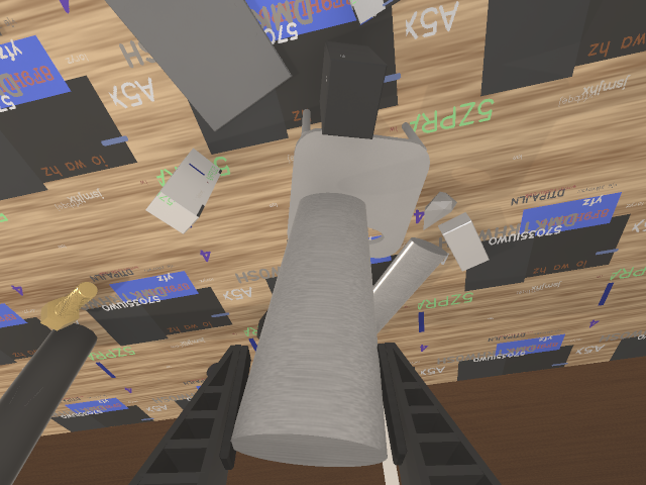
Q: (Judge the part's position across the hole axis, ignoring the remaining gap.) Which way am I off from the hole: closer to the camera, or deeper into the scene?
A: Closer to the camera.

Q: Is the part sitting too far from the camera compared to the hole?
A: No

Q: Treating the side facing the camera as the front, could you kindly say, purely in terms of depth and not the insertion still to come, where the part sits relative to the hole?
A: In front of it

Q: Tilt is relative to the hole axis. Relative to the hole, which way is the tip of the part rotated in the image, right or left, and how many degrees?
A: Right, 5 degrees

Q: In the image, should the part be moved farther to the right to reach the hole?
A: Yes

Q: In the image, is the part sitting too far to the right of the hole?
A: No

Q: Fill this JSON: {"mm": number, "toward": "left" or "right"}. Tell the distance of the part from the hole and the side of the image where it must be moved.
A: {"mm": 11.4, "toward": "right"}

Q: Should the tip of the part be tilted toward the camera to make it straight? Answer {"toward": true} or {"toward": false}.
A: {"toward": true}

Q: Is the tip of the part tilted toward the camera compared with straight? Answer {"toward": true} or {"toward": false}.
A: {"toward": false}

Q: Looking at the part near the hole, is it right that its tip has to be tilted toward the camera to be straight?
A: Yes

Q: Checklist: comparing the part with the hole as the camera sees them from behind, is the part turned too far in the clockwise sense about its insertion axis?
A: No

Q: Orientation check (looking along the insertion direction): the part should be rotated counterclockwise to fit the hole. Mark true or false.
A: False

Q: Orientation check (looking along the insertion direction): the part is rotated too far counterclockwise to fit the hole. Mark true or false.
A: True
